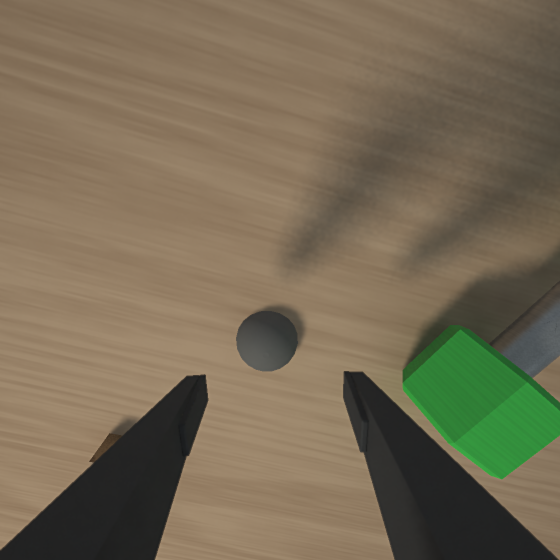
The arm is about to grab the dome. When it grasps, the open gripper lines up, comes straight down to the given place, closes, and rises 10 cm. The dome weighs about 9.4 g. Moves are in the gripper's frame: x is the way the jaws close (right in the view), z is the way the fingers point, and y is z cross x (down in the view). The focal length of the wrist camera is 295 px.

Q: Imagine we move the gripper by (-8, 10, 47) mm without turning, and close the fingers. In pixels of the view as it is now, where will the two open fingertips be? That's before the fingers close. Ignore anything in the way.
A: (214, 352) and (313, 350)

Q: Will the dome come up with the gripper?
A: No.

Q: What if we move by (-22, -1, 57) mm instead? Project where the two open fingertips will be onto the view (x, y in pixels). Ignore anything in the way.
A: (192, 329) and (288, 326)

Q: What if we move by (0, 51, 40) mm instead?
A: (230, 417) and (326, 415)

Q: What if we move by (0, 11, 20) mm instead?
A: (218, 381) and (333, 378)

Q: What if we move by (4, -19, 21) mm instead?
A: (222, 326) and (344, 323)
